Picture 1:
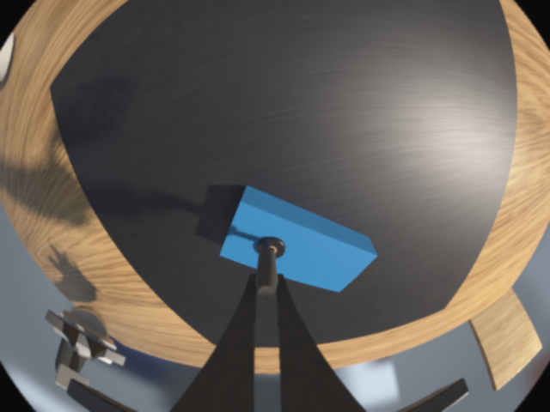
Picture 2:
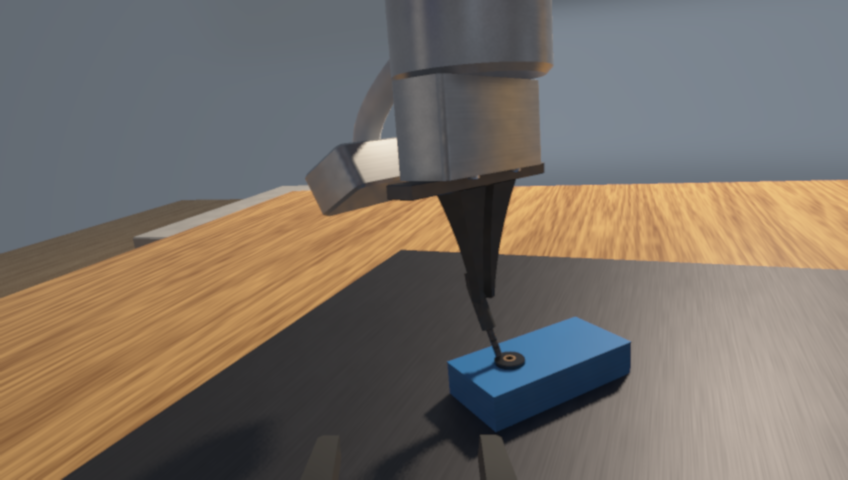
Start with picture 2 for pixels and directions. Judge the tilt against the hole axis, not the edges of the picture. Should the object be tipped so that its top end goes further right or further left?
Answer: right
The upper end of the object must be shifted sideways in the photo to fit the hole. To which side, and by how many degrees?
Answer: Right, 17.1°
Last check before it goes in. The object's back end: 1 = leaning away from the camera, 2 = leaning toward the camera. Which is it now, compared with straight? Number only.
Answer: 1
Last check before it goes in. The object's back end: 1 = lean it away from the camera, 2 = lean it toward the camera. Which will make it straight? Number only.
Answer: 2
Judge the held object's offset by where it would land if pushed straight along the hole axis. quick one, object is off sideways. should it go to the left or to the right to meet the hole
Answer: to the right
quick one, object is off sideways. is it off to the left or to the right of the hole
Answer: to the left
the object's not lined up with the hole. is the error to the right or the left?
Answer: to the left
